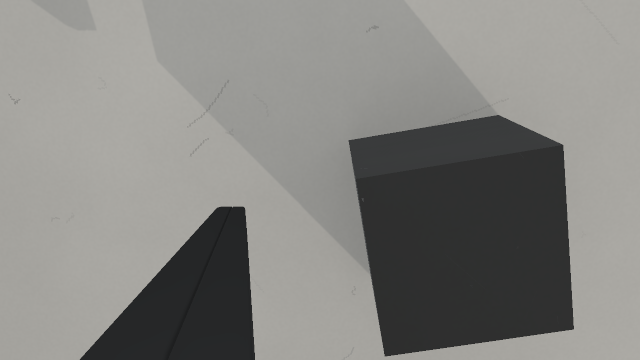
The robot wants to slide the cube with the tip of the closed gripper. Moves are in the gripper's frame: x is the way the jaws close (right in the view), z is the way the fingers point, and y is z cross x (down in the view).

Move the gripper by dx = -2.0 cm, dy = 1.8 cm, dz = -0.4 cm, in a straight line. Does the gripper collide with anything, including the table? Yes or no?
No

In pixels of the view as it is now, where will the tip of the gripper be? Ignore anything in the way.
(127, 313)

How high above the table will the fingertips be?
2.3 cm

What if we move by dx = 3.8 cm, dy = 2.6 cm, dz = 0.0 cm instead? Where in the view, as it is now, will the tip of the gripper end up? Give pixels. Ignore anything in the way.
(441, 335)

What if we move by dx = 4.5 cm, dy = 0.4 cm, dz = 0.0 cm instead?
(496, 240)

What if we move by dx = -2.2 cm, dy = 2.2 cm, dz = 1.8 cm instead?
(152, 262)

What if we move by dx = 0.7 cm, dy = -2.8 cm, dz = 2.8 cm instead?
(281, 21)

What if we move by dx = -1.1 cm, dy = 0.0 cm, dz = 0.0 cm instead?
(169, 217)
